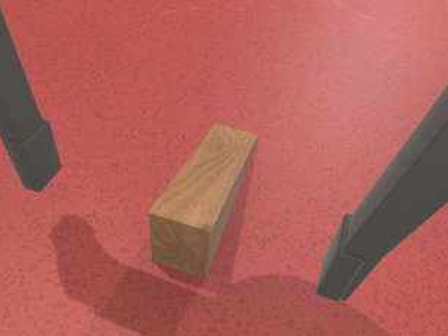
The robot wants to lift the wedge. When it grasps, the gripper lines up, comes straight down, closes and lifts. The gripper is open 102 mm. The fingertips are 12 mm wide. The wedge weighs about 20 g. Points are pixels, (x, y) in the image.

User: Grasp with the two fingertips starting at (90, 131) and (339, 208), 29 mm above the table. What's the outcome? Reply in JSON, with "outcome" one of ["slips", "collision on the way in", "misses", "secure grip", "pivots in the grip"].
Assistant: {"outcome": "misses"}
